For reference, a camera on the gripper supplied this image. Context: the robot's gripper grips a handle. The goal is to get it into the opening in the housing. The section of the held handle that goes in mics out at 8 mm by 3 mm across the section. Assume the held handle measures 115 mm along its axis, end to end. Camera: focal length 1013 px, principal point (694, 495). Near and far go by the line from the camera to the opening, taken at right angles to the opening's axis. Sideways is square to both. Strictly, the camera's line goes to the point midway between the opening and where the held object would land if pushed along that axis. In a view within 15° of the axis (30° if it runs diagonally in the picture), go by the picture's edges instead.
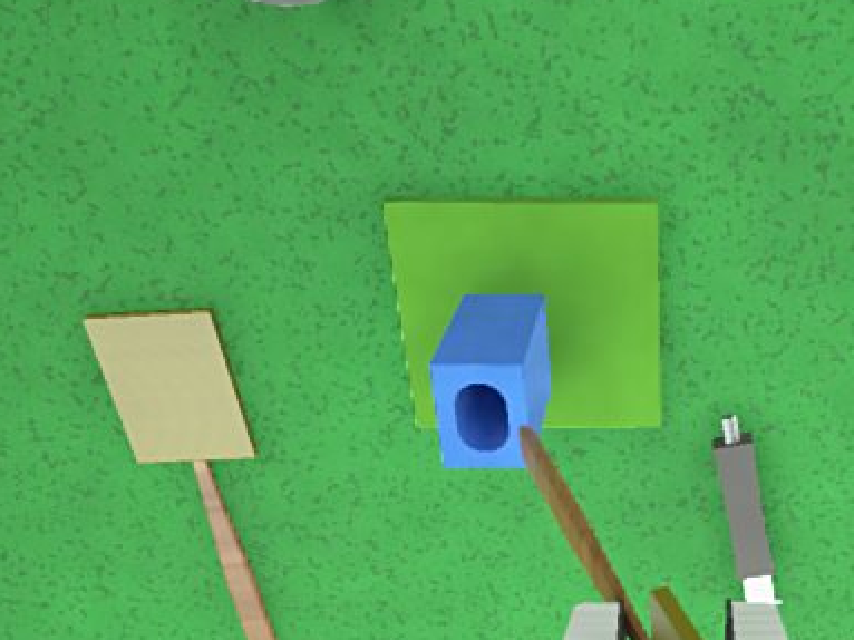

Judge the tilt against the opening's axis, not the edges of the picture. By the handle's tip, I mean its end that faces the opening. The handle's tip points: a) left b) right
a

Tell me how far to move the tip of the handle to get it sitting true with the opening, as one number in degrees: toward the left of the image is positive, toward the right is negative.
-20°

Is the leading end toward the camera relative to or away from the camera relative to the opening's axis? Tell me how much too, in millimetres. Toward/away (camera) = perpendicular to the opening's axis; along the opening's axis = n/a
toward, 3.7 mm

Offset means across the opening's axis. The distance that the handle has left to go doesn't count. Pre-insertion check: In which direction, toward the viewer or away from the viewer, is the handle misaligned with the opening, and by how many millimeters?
Toward the viewer, 3.7 mm
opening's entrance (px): (482, 418)
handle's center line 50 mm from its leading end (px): (602, 574)
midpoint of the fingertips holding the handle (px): (675, 619)
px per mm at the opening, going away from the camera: 4.3
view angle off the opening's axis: 29°
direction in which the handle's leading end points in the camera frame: [-0.39, -0.49, 0.78]
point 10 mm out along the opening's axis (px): (474, 441)
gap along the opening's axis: 8.5 mm
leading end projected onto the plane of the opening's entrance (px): (528, 416)
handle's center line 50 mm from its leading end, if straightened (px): (482, 588)
